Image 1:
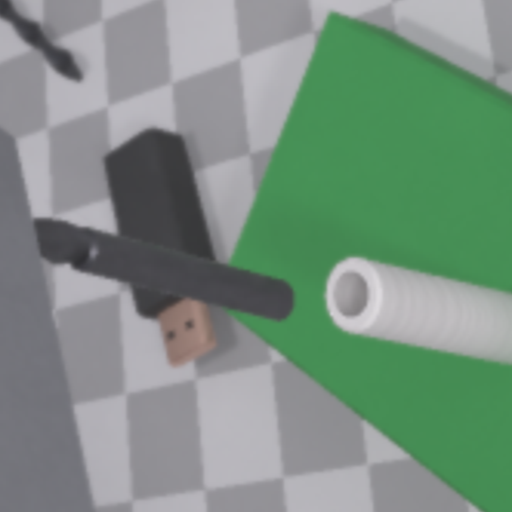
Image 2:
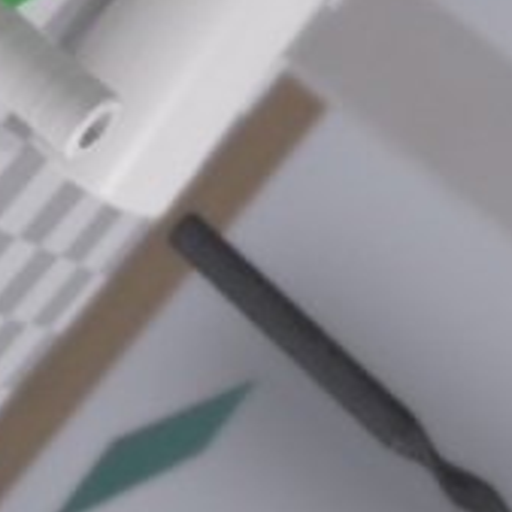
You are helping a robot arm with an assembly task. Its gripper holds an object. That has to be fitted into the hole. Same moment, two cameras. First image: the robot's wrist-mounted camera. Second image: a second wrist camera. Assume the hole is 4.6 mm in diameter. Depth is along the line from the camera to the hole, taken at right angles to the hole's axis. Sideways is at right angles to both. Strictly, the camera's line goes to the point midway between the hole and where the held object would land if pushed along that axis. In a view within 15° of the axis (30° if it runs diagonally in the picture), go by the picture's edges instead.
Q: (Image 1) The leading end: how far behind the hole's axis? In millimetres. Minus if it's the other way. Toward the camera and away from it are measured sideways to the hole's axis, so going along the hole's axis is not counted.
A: -2.6
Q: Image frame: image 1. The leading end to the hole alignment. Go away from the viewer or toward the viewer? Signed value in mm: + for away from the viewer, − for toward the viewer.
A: 2.6
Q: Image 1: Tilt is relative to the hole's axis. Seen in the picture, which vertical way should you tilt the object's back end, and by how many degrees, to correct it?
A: Down, 1.8°
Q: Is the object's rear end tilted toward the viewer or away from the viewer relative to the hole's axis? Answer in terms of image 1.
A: Toward
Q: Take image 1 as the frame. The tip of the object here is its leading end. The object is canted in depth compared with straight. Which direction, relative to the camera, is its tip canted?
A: Away from the camera
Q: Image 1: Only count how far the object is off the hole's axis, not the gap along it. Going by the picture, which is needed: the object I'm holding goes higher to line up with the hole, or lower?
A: higher
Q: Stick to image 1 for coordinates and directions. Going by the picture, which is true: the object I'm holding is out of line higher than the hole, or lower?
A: lower
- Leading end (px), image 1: (281, 300)
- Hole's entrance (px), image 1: (351, 294)
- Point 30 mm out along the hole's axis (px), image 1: (136, 247)
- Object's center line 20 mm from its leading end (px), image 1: (139, 263)
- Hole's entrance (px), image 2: (96, 129)
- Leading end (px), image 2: (179, 225)
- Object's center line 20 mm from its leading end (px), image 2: (341, 375)
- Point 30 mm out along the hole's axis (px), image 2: (342, 333)
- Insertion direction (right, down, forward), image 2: [-0.78, -0.60, 0.19]
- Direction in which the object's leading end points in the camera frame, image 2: [-0.75, -0.64, 0.18]
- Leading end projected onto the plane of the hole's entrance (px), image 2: (76, 139)
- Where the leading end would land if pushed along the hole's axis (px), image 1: (368, 318)
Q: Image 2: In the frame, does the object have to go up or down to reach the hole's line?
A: It has to go up in the frame.
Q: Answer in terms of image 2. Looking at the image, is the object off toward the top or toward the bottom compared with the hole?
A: It's off toward the bottom of the image.
